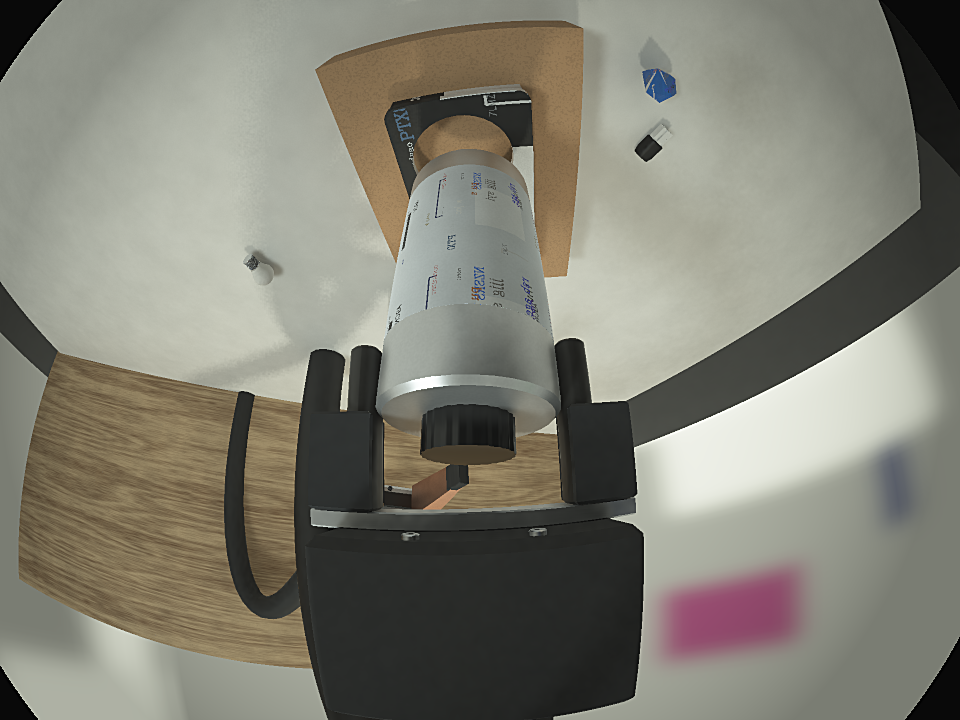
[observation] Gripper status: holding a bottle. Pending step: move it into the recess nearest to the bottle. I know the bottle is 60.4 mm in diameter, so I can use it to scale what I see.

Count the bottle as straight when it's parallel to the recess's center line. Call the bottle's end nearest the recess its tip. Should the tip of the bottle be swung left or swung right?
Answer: It should be swung left.
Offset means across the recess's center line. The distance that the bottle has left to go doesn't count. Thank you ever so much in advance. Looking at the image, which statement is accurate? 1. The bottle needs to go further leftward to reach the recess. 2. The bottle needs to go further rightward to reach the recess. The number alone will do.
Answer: 1
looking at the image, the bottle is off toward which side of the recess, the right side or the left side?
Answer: the right side
